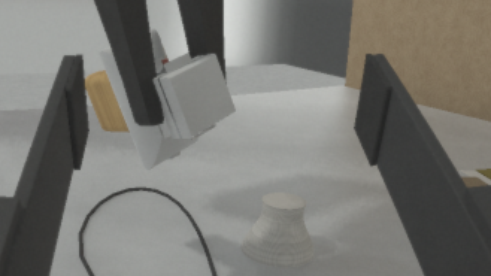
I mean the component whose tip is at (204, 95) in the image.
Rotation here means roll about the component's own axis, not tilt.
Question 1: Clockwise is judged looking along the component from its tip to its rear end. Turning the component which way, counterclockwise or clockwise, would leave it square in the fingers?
Clockwise
